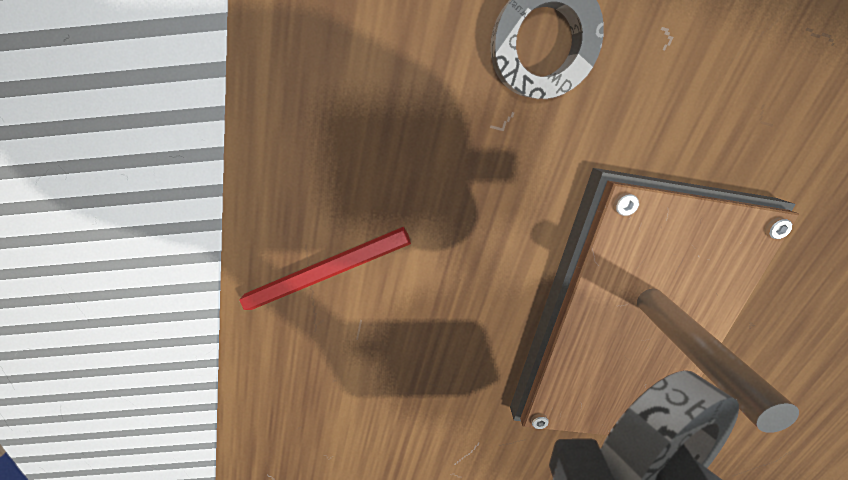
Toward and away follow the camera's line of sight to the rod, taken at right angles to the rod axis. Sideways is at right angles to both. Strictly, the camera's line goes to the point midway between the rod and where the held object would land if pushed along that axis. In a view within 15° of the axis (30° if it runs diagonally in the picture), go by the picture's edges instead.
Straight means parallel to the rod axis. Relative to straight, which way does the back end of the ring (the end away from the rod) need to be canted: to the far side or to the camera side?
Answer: Camera side

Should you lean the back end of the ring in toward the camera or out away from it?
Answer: toward

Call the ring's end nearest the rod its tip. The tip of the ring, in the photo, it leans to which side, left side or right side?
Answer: left

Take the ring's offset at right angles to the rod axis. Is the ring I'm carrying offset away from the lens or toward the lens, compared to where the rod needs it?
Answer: It's offset toward the lens.

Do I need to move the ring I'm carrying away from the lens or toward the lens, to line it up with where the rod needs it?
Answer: I need to move it away from the lens.

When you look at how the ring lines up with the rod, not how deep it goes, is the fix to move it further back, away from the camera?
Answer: Yes

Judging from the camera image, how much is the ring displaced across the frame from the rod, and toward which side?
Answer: 22 mm toward the left
